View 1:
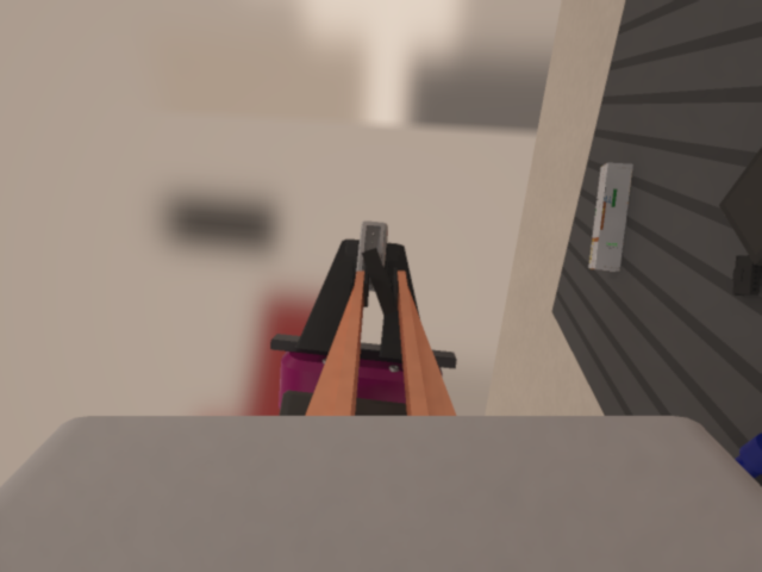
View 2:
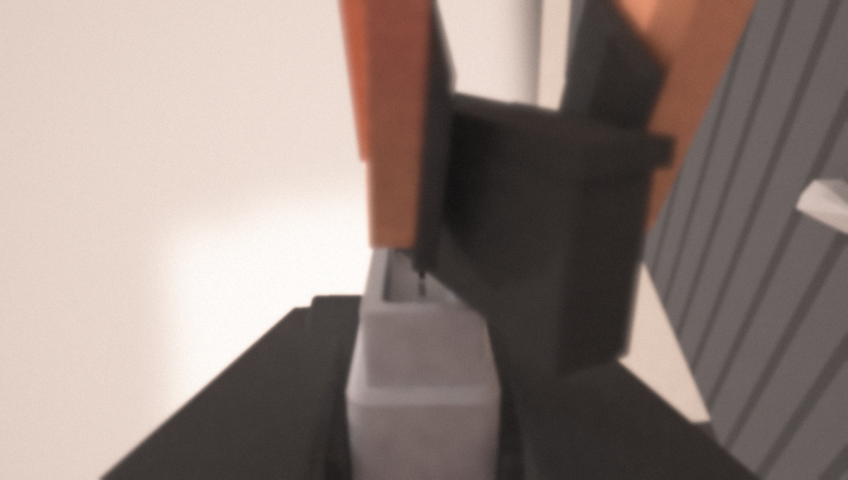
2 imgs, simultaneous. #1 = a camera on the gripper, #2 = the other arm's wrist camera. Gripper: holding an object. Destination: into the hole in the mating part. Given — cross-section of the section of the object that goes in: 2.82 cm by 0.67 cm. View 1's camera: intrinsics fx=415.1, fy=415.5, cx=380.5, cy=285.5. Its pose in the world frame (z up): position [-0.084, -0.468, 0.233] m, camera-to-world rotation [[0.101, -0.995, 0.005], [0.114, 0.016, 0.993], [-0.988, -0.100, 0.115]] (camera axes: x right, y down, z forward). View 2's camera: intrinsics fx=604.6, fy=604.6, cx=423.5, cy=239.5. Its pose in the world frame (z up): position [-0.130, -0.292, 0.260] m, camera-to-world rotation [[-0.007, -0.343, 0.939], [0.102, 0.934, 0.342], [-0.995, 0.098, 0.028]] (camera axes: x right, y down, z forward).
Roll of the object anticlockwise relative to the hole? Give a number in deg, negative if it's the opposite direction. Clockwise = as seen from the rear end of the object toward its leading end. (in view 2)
25
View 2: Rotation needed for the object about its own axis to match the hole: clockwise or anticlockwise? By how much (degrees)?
25 degrees clockwise
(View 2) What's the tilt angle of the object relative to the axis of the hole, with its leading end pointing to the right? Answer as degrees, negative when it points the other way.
-1
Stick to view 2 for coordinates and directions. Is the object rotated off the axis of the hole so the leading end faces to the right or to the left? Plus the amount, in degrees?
1 degree left
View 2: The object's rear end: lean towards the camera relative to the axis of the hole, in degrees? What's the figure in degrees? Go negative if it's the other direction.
-1
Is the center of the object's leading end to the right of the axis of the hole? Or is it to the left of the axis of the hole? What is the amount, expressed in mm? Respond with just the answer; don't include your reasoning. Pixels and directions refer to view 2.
6.4 mm right
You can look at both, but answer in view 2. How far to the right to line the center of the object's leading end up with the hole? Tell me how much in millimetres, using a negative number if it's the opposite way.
-6.4
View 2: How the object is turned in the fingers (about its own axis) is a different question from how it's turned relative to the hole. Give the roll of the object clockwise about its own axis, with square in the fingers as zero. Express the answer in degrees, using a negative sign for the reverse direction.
-20
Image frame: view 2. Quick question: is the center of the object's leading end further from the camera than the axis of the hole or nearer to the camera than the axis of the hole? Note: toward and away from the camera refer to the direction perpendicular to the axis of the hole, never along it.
nearer
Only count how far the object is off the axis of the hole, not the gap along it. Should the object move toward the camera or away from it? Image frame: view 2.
away
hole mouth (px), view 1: (370, 255)
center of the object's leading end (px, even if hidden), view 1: (380, 282)
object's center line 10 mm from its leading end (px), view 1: (380, 281)
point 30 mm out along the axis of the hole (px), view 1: (367, 249)
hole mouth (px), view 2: (421, 244)
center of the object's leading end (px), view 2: (487, 291)
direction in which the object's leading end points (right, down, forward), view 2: [-0.01, 0.94, 0.33]
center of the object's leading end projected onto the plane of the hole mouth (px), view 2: (487, 293)
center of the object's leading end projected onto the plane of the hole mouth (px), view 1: (380, 282)
